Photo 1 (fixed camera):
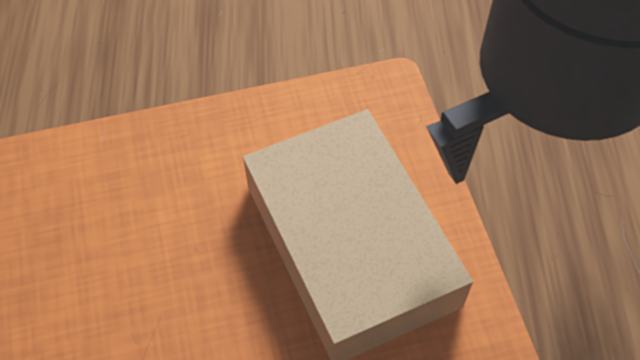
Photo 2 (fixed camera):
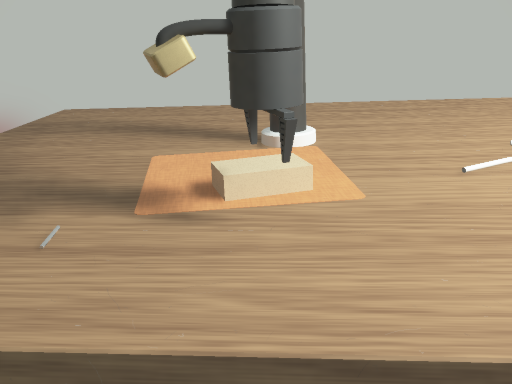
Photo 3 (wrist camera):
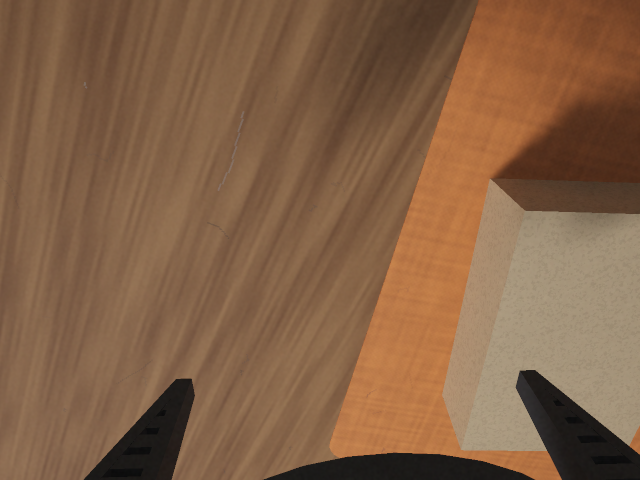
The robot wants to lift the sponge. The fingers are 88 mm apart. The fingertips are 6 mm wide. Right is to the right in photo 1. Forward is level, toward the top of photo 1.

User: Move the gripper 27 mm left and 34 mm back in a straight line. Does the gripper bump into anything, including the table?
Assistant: No
